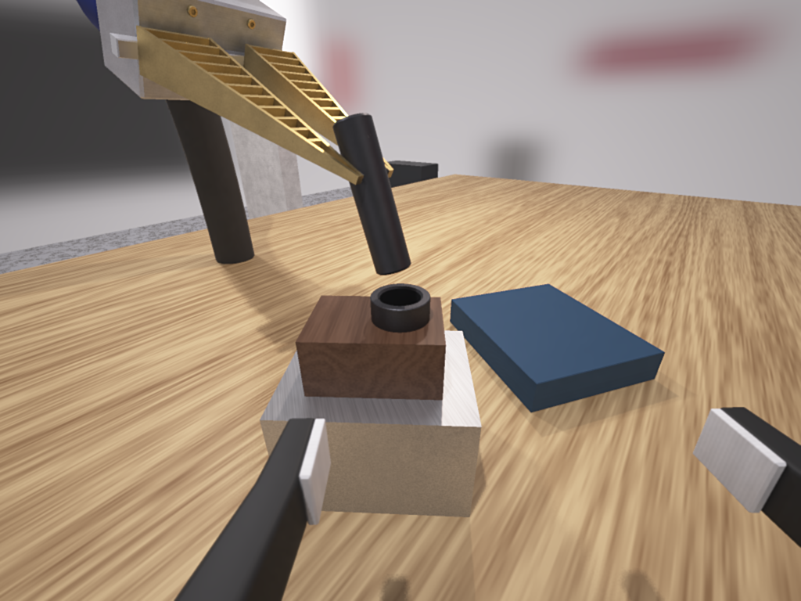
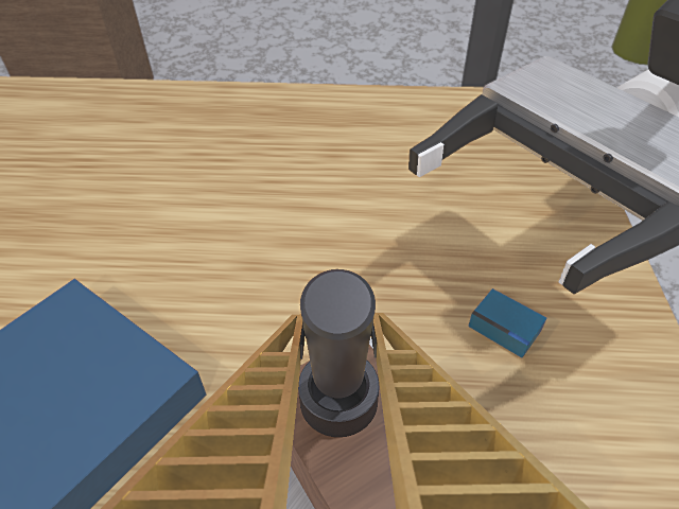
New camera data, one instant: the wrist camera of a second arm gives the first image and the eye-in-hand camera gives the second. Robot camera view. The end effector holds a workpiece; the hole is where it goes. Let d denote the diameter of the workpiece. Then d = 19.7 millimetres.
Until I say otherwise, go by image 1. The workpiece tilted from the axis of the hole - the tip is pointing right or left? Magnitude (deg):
15° right
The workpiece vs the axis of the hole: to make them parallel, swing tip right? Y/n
no
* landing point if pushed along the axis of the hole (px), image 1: (394, 293)
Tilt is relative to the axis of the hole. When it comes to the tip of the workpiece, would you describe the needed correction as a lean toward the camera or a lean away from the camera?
Away
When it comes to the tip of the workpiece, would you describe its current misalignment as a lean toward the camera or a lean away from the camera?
Toward
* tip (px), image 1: (394, 270)
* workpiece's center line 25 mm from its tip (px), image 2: (338, 355)
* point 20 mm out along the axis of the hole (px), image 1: (399, 261)
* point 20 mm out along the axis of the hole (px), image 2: (338, 356)
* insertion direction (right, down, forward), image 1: [0.01, 0.89, 0.45]
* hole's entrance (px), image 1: (400, 295)
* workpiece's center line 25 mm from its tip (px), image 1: (381, 224)
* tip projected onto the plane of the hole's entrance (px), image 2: (338, 391)
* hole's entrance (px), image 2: (338, 383)
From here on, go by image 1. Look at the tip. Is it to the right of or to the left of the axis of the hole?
left
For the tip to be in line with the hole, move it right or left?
right
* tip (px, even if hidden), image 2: (338, 373)
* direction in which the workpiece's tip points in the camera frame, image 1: [0.26, 0.92, 0.28]
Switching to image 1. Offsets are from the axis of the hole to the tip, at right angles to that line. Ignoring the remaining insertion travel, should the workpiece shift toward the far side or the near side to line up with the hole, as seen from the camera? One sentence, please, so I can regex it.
It should shift toward the near side.
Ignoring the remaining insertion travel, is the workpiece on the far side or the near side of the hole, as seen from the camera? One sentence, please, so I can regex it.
It is on the far side.
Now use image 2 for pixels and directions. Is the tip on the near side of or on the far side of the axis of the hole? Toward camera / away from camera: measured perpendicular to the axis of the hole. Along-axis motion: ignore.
near side
